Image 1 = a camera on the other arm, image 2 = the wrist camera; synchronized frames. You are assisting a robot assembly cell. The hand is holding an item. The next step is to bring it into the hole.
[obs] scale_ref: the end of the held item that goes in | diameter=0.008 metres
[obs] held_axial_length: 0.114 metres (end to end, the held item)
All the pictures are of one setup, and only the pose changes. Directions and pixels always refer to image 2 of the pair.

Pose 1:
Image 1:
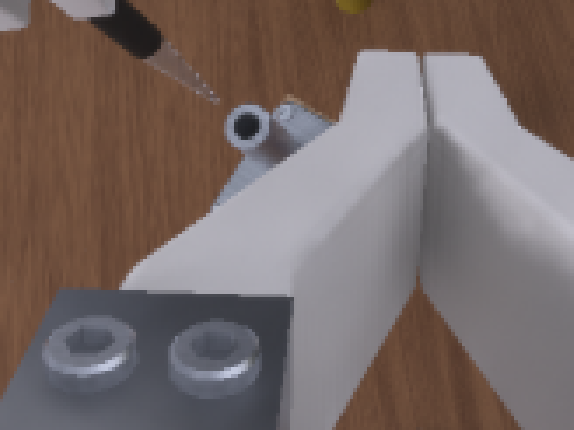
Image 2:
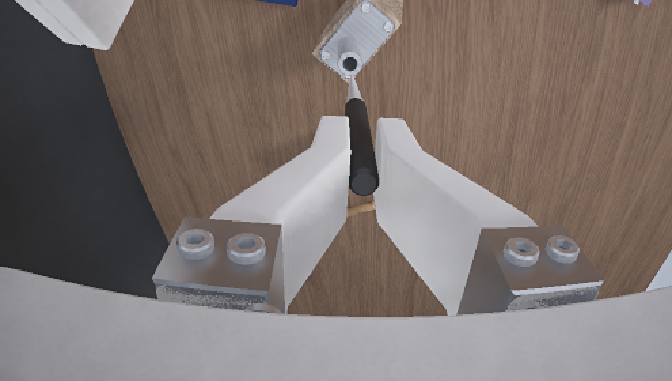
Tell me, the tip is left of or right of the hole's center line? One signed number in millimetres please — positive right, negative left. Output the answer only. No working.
0.0

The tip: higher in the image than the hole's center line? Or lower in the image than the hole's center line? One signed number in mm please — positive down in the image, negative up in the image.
0.0

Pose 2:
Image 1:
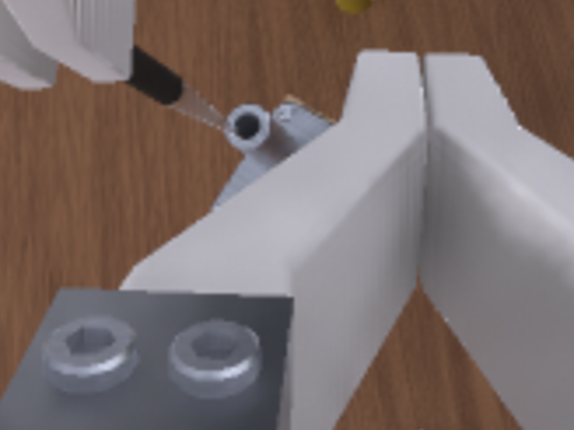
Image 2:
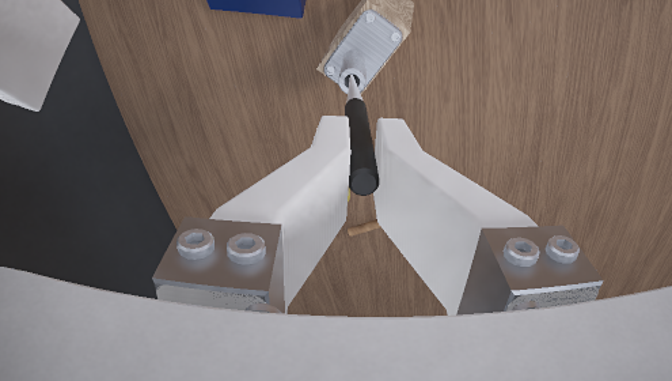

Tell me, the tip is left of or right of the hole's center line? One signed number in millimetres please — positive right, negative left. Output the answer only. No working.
-0.1

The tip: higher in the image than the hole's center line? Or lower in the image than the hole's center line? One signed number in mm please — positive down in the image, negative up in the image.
-5.0

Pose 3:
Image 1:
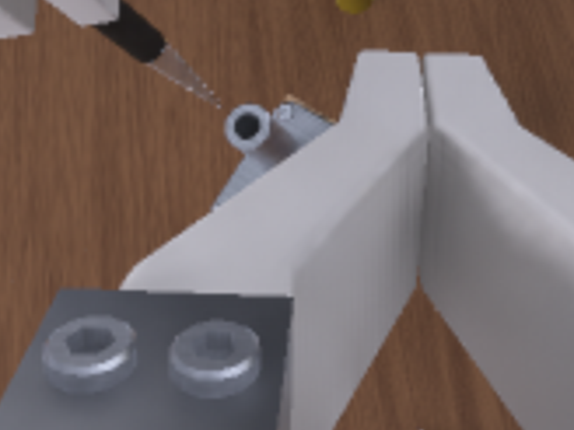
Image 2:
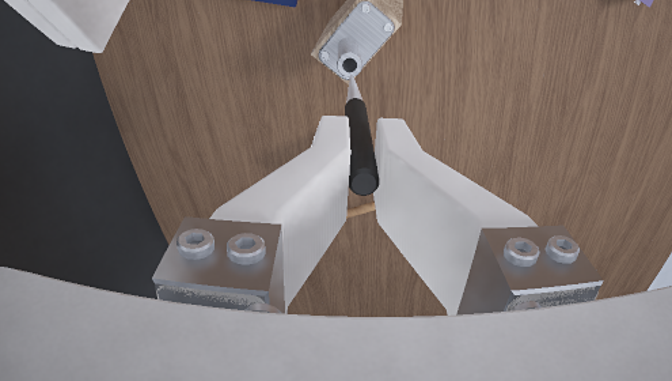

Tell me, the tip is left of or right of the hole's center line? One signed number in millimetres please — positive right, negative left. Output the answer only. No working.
0.3

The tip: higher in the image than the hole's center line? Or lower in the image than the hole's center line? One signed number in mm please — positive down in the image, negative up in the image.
-0.1

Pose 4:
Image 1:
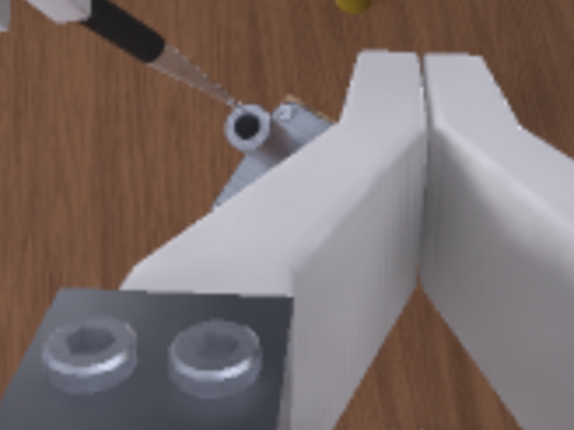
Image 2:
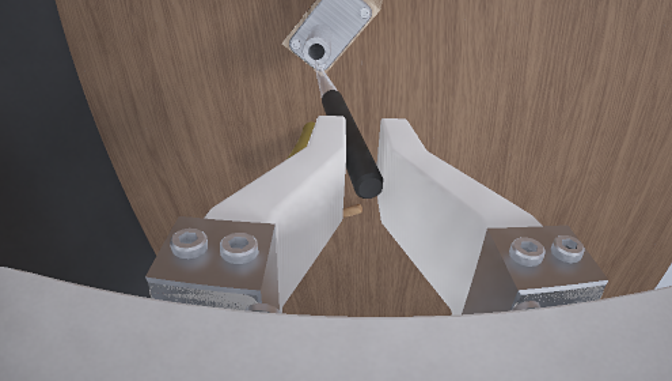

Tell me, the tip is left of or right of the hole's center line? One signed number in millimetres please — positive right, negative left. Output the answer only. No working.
-0.5

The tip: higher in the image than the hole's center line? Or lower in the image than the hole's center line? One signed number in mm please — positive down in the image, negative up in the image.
4.4

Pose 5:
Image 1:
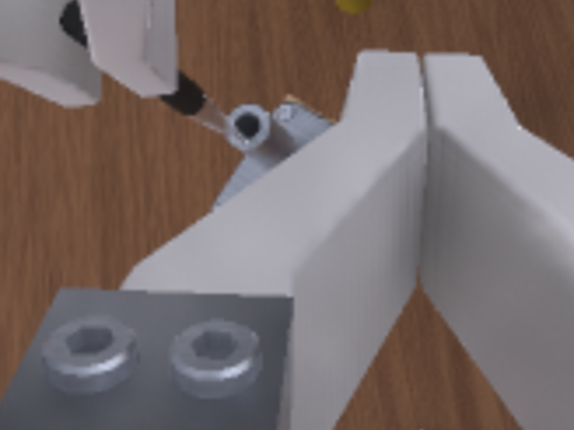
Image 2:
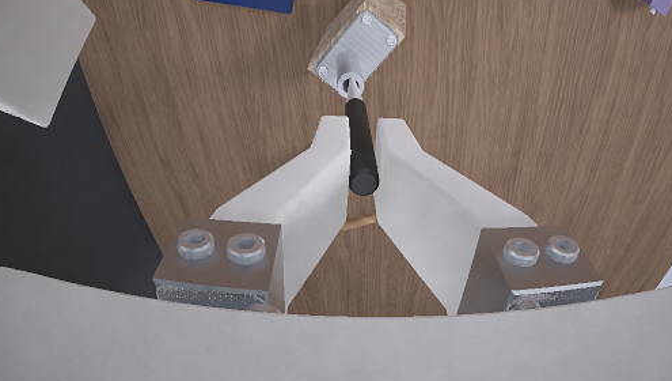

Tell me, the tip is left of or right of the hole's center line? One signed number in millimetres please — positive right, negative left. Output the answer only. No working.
1.2

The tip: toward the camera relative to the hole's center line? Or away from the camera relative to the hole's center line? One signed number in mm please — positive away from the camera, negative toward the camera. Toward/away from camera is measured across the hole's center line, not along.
-5.6

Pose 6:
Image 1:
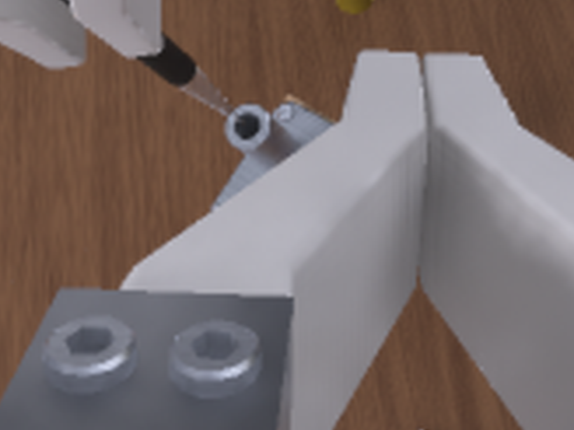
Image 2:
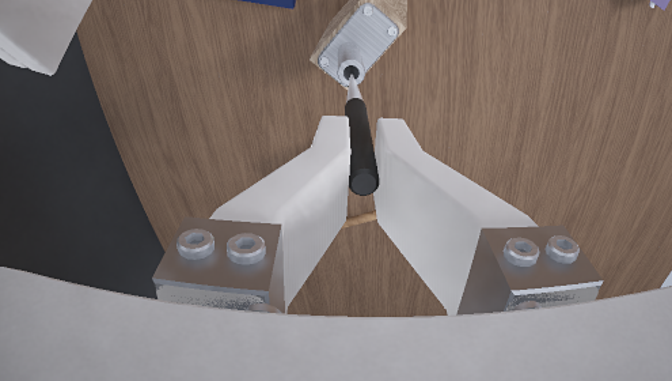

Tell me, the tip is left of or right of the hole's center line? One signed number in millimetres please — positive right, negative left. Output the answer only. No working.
0.0

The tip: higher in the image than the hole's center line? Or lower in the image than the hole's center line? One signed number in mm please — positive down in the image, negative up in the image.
-0.1
